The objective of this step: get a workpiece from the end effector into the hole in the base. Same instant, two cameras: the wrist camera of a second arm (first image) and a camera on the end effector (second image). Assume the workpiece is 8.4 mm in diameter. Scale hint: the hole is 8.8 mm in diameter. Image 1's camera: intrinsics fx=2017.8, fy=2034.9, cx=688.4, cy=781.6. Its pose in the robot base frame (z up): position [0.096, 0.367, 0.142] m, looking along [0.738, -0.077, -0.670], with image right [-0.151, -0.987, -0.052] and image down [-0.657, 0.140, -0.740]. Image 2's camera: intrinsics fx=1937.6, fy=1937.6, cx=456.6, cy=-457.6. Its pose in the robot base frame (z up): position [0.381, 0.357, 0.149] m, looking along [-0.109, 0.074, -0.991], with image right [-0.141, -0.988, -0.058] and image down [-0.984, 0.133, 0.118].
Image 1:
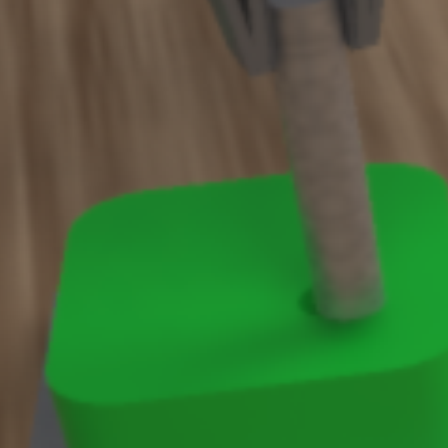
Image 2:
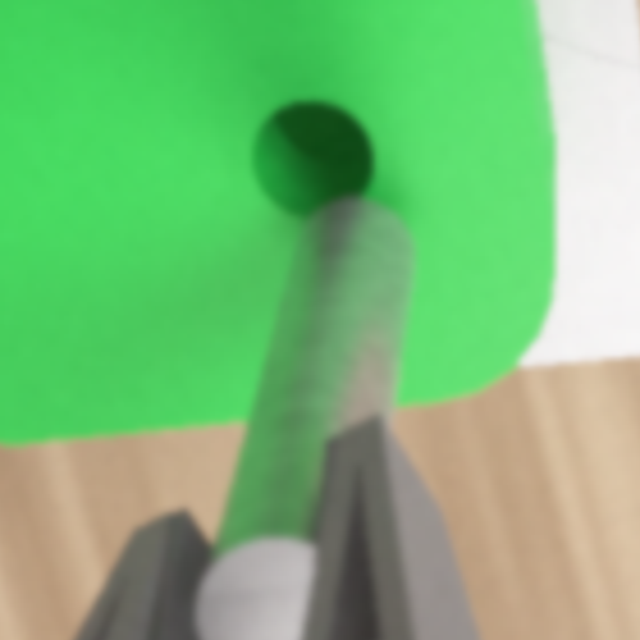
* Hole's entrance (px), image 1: [333, 298]
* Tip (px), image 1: [350, 302]
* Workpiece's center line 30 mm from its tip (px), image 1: [308, 56]
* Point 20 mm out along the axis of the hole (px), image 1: [304, 143]
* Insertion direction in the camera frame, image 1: [0.05, 0.74, 0.67]
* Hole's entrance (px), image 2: [313, 159]
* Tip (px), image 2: [355, 257]
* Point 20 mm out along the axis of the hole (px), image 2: [268, 305]
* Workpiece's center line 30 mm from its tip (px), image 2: [298, 529]
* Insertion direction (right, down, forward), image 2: [0.06, -0.12, 0.99]
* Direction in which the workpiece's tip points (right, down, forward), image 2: [0.05, -0.12, 0.99]
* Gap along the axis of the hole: 2.5 mm
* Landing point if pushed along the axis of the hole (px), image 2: [359, 239]
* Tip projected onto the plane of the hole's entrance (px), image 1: [354, 320]
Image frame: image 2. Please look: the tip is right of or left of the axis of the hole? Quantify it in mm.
Right, 4.6 mm
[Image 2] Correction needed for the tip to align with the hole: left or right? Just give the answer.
Left
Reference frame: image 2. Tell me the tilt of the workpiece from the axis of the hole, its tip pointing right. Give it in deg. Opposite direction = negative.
0
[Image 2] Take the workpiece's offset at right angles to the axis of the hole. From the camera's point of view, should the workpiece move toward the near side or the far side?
Toward the near side.
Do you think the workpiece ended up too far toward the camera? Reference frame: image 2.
No
